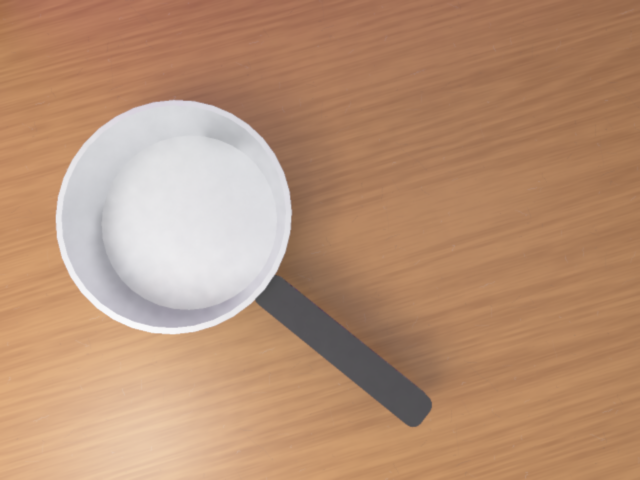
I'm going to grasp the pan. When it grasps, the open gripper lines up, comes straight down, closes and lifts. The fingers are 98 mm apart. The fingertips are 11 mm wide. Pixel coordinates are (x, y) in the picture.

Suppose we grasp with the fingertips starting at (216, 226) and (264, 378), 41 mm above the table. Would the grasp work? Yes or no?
No
